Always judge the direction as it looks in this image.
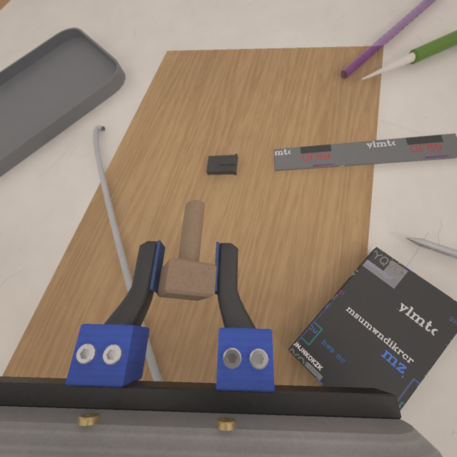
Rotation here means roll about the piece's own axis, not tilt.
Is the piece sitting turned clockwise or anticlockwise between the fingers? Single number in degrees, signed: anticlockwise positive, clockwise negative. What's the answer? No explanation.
-25

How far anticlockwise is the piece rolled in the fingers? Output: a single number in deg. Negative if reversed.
-25
